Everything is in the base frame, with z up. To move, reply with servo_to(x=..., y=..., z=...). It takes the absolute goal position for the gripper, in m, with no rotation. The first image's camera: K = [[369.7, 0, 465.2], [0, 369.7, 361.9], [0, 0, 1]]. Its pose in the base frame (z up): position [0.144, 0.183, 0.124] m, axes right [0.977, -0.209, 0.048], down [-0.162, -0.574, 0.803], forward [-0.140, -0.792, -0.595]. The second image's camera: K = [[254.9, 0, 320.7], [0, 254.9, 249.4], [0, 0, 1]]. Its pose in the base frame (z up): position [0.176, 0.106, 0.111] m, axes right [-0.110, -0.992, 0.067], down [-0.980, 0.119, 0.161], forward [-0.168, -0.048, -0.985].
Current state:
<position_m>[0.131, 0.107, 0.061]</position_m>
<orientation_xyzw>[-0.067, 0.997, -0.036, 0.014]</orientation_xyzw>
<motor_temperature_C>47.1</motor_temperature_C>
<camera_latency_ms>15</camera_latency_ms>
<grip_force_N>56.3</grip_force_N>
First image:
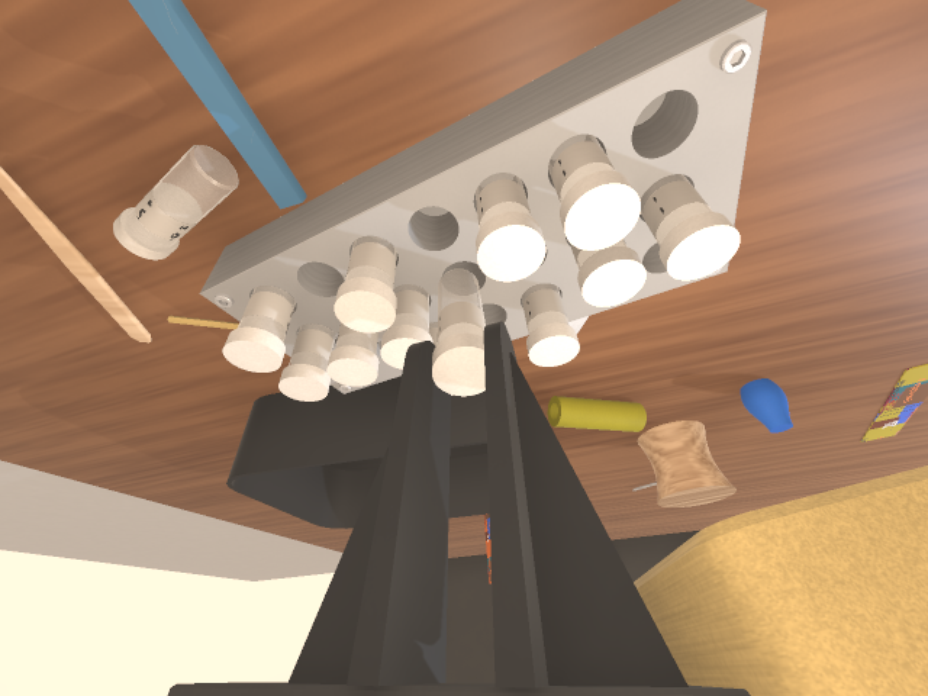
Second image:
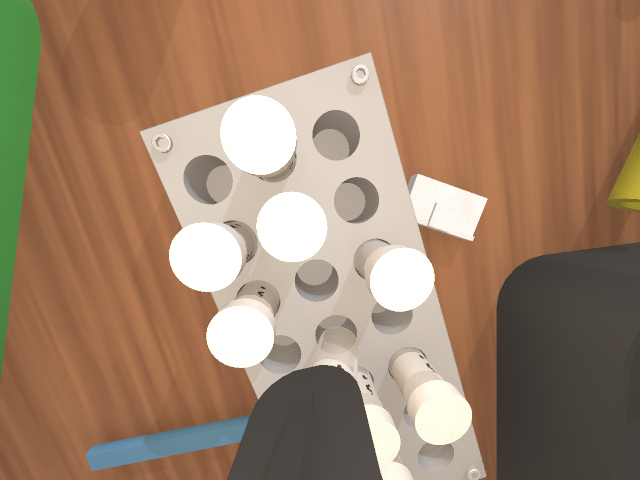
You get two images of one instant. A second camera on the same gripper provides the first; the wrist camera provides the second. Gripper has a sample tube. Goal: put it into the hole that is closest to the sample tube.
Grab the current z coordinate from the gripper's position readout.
0.061
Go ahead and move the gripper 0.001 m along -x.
servo_to(x=0.130, y=0.107, z=0.061)
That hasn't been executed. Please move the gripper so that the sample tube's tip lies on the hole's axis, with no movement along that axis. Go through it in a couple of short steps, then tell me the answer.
Now at [0.131, 0.107, 0.061]
Move by [0.002, 0.000, 0.000]
x: 0.131 + 0.002 = 0.133
y: 0.107 + 0.000 = 0.107
z: 0.061 + 0.000 = 0.061
=> servo_to(x=0.133, y=0.107, z=0.061)
